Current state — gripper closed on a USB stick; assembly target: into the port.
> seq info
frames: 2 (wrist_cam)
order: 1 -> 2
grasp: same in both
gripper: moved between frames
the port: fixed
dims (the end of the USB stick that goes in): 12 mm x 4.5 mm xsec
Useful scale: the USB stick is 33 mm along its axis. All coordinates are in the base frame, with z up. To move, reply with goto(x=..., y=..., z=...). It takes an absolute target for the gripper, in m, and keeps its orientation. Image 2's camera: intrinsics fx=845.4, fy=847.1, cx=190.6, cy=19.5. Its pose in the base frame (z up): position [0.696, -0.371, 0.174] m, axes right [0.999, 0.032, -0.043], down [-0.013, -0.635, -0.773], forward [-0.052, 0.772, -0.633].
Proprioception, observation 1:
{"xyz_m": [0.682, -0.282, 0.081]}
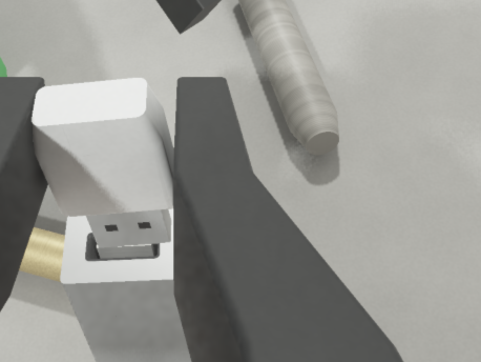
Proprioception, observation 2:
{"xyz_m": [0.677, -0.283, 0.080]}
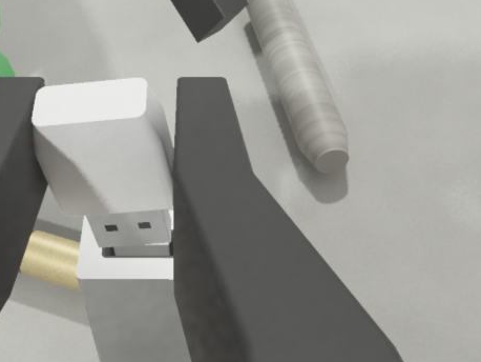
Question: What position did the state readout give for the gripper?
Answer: [0.677, -0.283, 0.080]

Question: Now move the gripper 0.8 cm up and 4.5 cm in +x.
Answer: goto(x=0.722, y=-0.283, z=0.088)

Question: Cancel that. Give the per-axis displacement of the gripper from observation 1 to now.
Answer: [-0.005, -0.001, -0.001]
